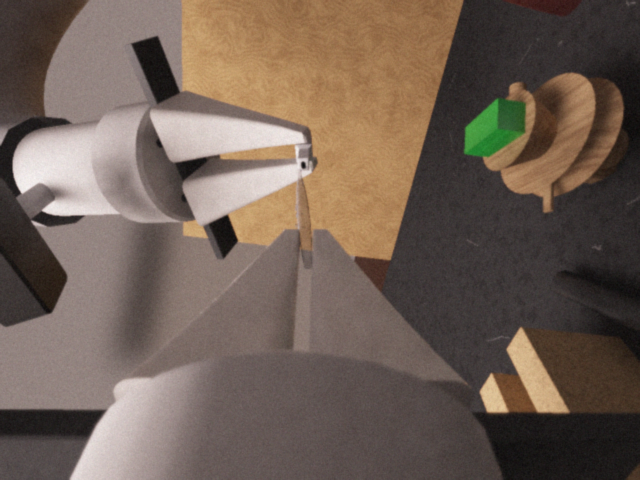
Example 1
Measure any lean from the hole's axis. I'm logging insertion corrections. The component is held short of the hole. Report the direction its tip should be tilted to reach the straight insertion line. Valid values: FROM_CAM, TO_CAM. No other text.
TO_CAM

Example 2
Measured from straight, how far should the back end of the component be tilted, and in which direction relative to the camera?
4°, away from the camera

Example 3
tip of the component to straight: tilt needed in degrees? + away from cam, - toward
-4°

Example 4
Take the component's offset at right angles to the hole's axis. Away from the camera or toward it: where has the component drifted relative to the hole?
Away from it

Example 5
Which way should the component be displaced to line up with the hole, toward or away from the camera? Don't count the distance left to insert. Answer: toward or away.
toward

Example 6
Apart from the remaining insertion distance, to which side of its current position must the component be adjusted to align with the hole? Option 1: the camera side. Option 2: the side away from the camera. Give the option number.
1

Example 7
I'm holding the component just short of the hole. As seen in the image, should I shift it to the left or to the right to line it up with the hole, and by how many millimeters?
To the right, 1.7 mm

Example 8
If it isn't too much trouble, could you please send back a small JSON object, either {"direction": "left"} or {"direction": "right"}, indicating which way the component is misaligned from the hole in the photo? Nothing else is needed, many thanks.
{"direction": "left"}

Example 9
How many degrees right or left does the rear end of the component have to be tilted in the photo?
4° left.
